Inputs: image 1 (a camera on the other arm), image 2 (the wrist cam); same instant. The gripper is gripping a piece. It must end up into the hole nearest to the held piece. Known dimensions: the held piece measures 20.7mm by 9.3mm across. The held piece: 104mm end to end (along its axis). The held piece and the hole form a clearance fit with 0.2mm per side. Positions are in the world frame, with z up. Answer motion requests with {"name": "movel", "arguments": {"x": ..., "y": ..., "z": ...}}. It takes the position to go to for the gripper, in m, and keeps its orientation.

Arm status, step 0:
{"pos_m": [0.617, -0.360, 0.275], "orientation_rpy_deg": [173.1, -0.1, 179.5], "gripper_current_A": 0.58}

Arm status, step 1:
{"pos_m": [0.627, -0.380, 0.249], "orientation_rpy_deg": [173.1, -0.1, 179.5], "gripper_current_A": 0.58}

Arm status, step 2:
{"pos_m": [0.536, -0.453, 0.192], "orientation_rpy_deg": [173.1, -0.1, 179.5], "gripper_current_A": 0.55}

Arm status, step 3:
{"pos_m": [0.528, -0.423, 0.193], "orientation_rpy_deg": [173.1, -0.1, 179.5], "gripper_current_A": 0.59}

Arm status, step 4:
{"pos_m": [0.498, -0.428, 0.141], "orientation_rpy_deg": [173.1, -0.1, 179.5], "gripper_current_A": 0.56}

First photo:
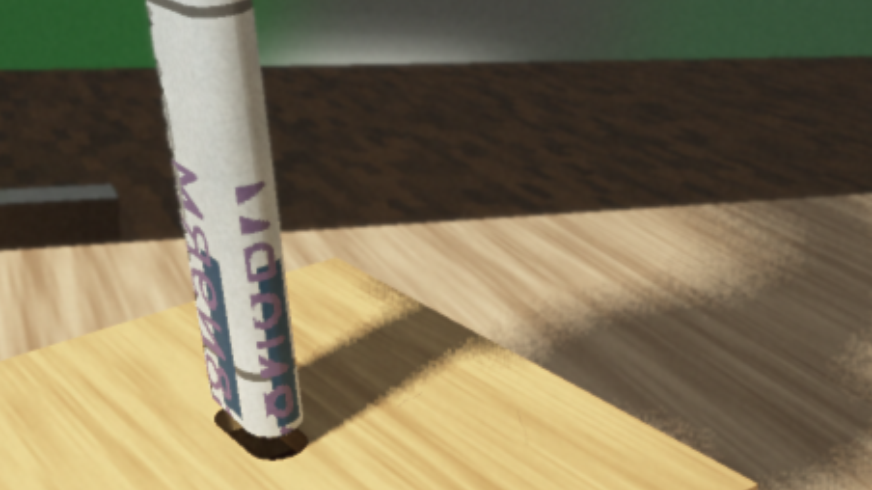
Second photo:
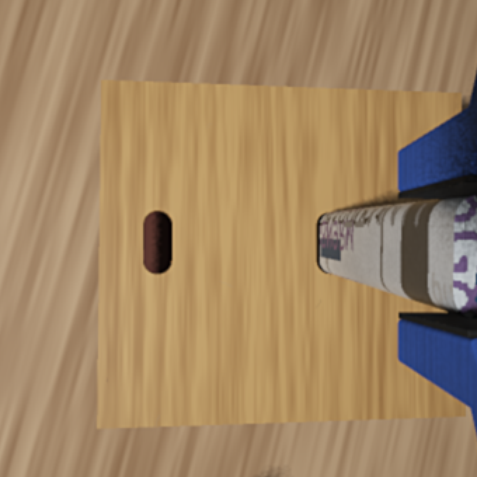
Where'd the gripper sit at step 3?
[0.528, -0.423, 0.193]
